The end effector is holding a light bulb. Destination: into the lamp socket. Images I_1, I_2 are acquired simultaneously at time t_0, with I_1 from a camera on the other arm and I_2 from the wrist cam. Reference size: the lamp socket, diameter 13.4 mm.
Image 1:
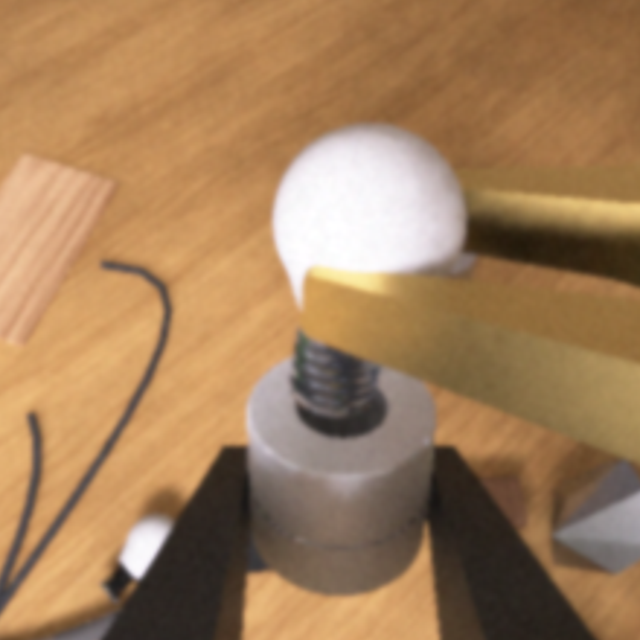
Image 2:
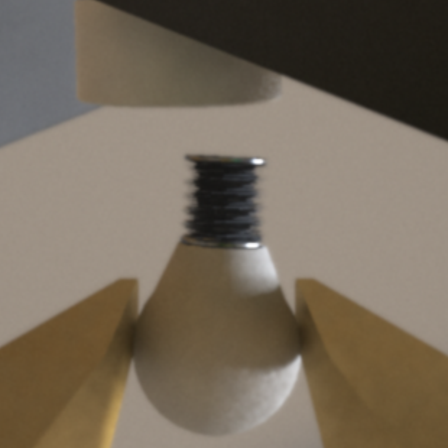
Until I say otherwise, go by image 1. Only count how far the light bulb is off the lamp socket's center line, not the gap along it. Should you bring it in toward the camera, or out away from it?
Out away from it

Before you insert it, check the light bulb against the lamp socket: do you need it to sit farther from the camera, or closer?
Farther

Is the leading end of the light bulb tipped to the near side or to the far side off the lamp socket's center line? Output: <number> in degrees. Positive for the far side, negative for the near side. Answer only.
-2

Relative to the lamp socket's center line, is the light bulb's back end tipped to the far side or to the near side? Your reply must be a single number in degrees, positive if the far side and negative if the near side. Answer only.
2

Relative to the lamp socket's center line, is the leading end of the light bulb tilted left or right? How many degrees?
Left, 9 degrees

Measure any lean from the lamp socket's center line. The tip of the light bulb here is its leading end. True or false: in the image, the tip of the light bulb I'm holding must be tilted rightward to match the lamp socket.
True

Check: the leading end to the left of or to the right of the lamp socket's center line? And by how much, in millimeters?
Left, 2 mm

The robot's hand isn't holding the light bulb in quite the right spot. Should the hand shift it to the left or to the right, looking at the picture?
It should shift it to the right.
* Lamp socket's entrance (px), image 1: (341, 405)
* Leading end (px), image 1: (330, 389)
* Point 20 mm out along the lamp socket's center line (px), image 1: (345, 289)
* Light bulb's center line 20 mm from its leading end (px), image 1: (359, 261)
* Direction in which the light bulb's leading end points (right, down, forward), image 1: [-0.17, 0.88, 0.44]
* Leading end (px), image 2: (226, 156)
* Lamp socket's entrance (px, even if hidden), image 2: (179, 98)
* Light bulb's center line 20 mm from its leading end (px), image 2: (218, 303)
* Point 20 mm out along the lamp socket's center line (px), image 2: (181, 244)
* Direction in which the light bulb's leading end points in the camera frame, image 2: [0.05, -1.00, 0.02]
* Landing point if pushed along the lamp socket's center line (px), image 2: (226, 98)
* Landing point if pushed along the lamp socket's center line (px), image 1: (329, 434)
